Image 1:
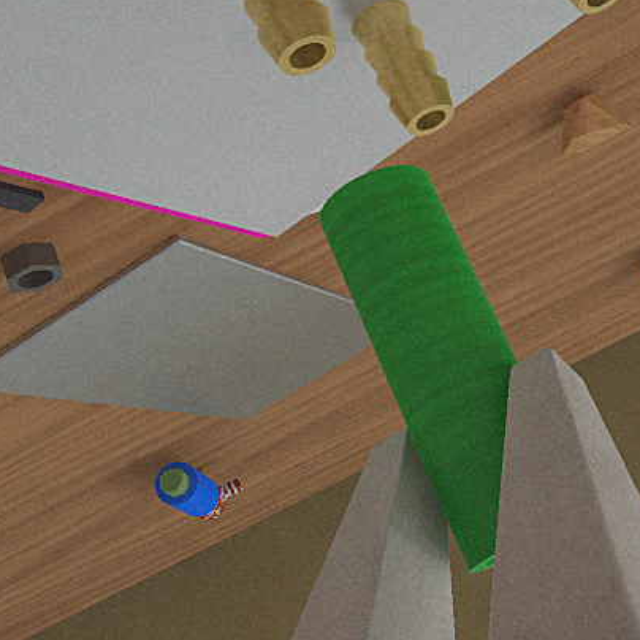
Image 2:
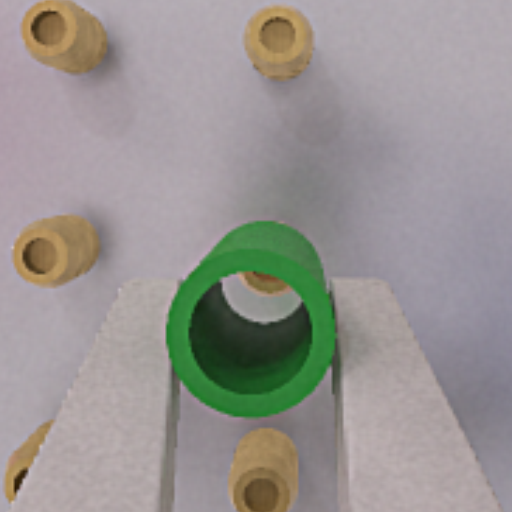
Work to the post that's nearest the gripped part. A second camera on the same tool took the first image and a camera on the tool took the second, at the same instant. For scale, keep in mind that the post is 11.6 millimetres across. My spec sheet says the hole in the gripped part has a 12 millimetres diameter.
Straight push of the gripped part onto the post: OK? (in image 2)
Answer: Yes. It's lined up and straight, so push it straight on.

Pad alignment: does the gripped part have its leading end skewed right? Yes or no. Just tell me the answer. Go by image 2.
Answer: yes
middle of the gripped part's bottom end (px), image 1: (374, 198)
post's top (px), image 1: (307, 55)
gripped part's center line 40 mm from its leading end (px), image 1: (492, 458)
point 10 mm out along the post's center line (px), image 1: (332, 109)
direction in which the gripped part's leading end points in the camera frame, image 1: [-0.41, -0.85, 0.34]
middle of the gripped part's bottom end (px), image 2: (264, 279)
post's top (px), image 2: (269, 265)
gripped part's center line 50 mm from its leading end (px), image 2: (251, 331)
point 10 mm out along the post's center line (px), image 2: (267, 270)
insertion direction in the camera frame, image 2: [0.04, 0.02, 1.00]
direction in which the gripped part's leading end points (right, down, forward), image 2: [0.03, 0.01, 1.00]
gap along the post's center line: 26 mm
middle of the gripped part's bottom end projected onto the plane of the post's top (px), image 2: (269, 264)
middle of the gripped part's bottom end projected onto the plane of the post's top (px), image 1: (308, 56)
